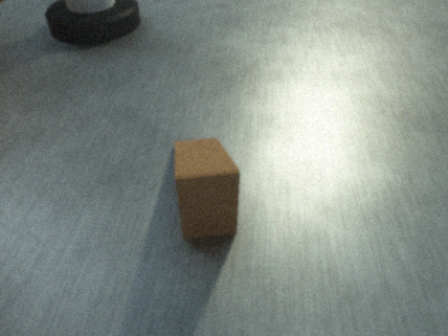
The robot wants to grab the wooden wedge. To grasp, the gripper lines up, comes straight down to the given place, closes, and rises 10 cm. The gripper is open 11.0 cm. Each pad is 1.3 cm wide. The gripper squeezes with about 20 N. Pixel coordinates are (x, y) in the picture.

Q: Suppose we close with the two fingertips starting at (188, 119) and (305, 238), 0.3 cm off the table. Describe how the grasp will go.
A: It slips out as the fingers close.
